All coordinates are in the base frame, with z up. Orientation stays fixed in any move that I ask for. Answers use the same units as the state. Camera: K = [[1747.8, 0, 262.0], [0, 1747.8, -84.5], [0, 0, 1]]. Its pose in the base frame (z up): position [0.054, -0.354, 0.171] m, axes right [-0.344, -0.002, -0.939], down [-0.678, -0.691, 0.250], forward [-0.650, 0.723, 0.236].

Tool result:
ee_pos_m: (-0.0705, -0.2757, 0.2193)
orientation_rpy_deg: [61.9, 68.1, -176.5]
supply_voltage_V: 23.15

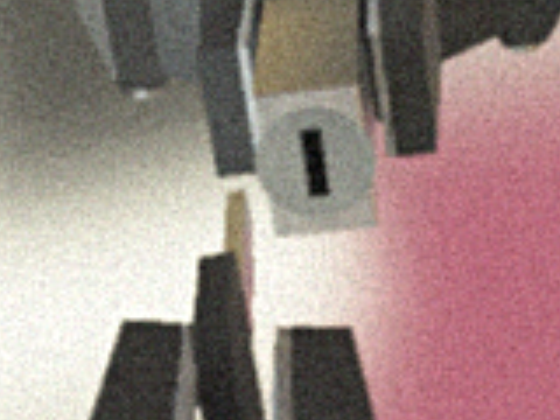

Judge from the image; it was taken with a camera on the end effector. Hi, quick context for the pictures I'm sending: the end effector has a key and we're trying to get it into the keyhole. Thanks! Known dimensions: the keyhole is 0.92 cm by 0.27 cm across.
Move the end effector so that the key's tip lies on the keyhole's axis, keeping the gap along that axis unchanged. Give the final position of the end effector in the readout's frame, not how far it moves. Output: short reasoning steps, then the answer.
Now at (-0.0705, -0.2757, 0.2193)
Move by (-0.0030, -0.0007, -0.0071)
x: -0.0705 - 0.0030 = -0.0735
y: -0.2757 - 0.0007 = -0.2764
z: 0.2193 - 0.0071 = 0.2122
Answer: (-0.0735, -0.2764, 0.2122)
